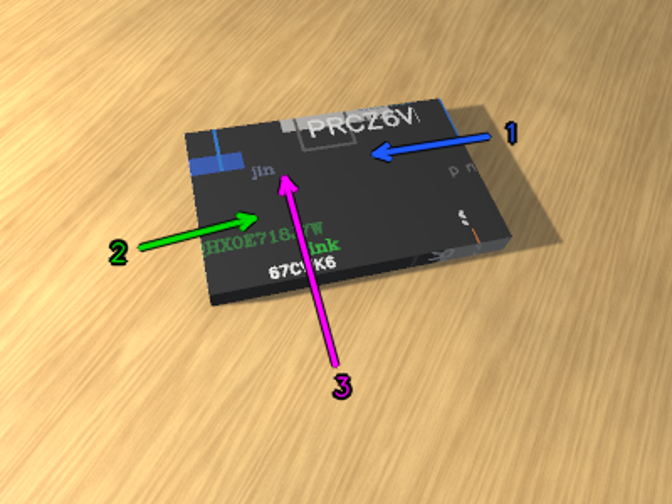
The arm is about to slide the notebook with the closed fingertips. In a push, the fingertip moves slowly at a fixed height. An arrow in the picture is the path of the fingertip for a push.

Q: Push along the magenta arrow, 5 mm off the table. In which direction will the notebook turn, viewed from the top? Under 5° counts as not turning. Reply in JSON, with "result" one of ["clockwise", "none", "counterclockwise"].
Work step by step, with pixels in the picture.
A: The push goes from (335, 364) to (284, 178).
In the picture, it goes mostly up.
The center of mass is at (339, 189).
The push's line passes left of the center of mass.
Pushing up, left of the center of mass, turns it clockwise.
Answer: {"result": "clockwise"}
